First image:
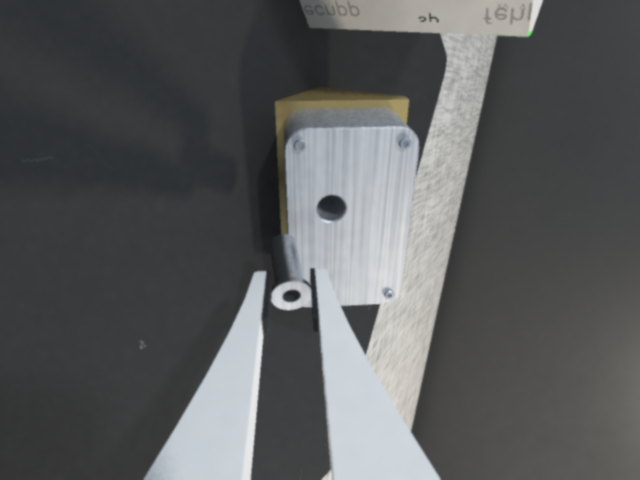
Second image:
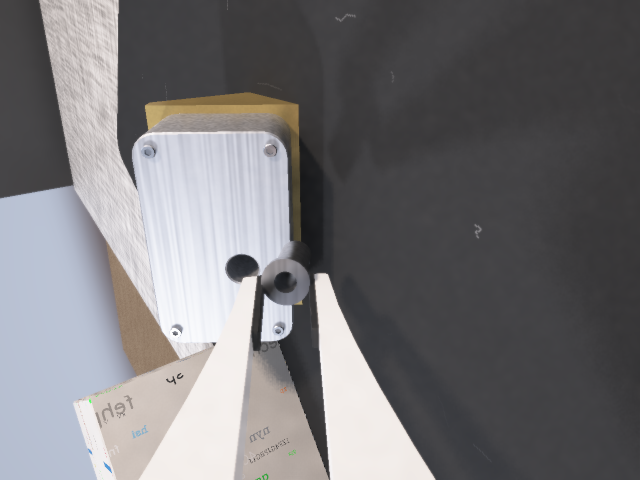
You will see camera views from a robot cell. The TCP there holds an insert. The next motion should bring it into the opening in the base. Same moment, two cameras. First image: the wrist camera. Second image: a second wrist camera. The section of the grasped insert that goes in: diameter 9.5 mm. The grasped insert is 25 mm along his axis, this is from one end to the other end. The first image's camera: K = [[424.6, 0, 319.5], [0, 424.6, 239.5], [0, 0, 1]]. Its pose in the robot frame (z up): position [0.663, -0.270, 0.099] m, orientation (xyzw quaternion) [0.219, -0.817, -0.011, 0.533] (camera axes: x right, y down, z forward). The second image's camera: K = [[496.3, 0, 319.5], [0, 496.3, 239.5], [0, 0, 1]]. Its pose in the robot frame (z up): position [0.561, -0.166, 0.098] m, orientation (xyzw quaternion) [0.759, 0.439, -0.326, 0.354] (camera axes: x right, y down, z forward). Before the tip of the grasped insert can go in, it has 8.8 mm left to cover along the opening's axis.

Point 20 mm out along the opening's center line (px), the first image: [337, 235]

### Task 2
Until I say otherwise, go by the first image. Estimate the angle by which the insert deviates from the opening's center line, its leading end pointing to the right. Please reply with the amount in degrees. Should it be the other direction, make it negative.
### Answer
-5

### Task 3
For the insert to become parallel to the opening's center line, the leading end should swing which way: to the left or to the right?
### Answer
Right

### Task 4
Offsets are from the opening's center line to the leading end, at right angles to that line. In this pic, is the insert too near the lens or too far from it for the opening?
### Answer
Too far

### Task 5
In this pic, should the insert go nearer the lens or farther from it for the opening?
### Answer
Nearer
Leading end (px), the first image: [283, 244]
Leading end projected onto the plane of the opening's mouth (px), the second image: [296, 243]

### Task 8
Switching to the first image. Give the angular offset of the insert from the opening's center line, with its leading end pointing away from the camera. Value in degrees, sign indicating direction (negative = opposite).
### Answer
-11

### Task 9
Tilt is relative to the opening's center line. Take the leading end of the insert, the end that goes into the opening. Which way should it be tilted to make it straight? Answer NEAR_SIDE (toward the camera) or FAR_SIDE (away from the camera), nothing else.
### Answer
FAR_SIDE
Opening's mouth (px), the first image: [331, 208]
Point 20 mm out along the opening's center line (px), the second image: [235, 301]
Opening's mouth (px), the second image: [242, 269]
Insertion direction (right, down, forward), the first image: [-0.08, -0.50, 0.86]
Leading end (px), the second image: [296, 255]
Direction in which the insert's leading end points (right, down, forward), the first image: [-0.17, -0.64, 0.75]
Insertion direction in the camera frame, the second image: [-0.03, -0.42, 0.91]
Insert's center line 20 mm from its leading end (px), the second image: [287, 276]
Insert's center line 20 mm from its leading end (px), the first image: [289, 284]
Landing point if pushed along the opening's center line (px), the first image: [282, 232]

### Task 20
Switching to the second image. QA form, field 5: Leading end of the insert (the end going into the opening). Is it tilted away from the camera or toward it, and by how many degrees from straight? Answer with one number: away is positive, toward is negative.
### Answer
9°

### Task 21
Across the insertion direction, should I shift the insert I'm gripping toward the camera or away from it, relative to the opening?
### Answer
I should shift it away from the camera.

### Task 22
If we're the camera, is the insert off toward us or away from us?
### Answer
toward us
